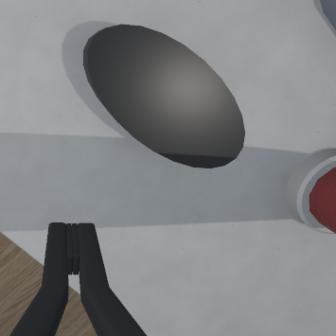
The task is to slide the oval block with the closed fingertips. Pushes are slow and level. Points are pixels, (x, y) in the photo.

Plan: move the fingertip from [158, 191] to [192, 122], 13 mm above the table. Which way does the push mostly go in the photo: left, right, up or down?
up

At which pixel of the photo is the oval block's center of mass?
[160, 97]

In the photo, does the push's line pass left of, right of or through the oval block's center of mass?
Right of it

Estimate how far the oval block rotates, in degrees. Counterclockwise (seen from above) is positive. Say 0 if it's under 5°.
21
